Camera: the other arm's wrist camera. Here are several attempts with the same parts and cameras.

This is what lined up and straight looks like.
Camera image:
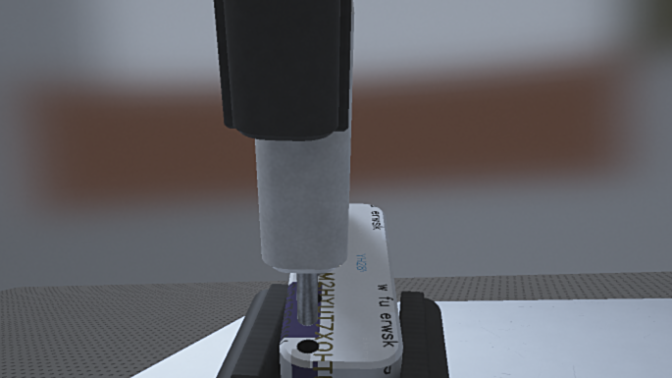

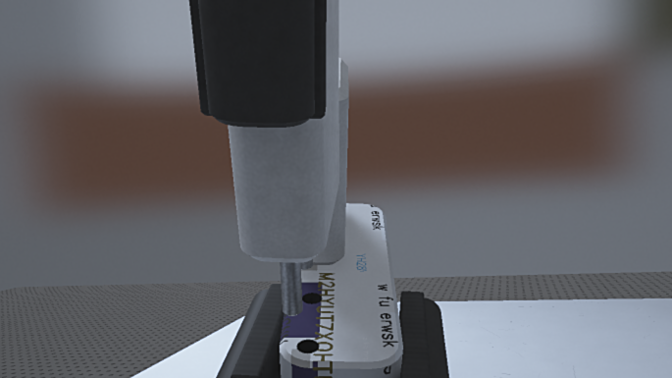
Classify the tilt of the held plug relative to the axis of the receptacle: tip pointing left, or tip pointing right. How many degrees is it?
1° right

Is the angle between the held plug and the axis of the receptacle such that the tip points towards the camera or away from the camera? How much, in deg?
0°

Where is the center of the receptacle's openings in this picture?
x=310, y=320

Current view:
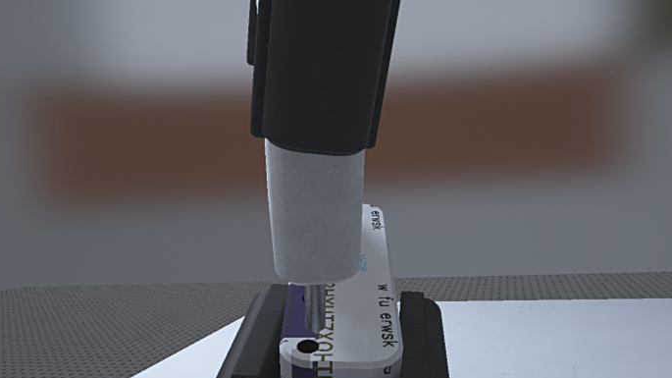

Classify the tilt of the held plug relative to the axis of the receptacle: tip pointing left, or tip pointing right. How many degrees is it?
0°

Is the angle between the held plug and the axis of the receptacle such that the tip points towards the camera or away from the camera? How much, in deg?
2° away

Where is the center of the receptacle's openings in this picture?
x=310, y=320

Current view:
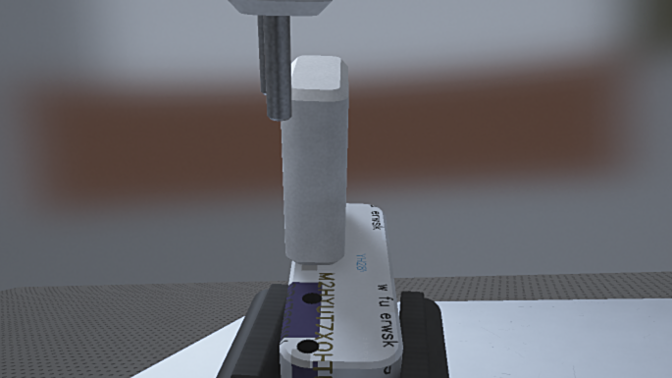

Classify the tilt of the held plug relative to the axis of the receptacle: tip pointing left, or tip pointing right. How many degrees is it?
0°

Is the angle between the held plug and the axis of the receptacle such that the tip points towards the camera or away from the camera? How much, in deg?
2° towards

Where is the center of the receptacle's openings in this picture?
x=310, y=320

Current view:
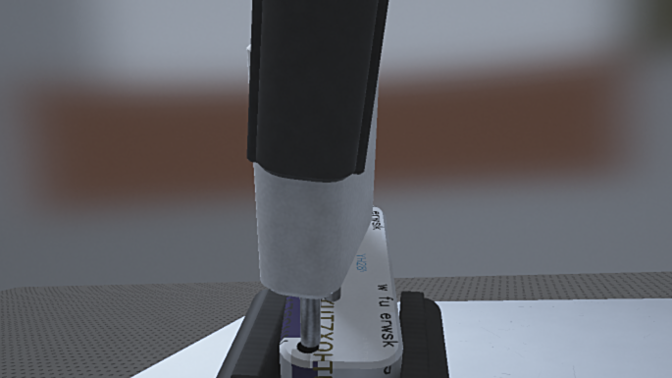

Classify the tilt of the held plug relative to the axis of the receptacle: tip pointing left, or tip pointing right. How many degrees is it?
0°

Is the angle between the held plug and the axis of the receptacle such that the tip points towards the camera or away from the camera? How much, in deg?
1° towards

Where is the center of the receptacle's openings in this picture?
x=310, y=320

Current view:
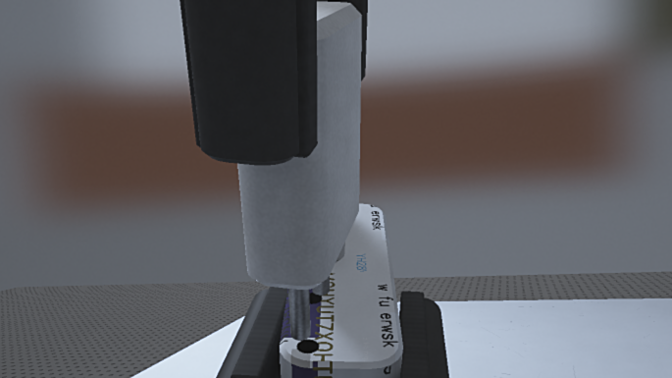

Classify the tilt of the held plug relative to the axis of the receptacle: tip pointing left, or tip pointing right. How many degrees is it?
1° right

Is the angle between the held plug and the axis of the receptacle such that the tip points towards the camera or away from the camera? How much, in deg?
2° towards

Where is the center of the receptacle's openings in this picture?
x=310, y=320

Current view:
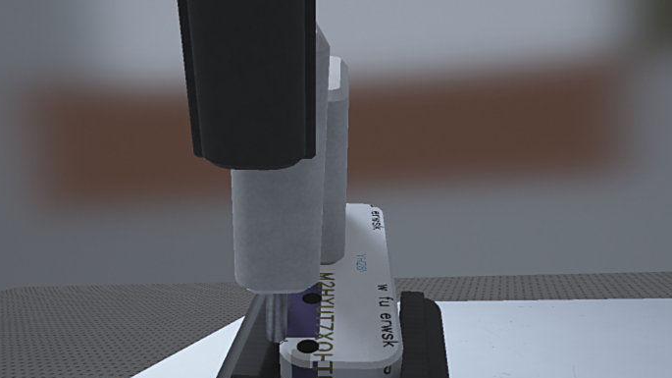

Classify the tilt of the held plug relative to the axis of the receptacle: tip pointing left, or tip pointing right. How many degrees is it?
2° left

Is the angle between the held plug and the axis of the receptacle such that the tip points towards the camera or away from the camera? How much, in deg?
0°

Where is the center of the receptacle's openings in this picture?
x=310, y=320
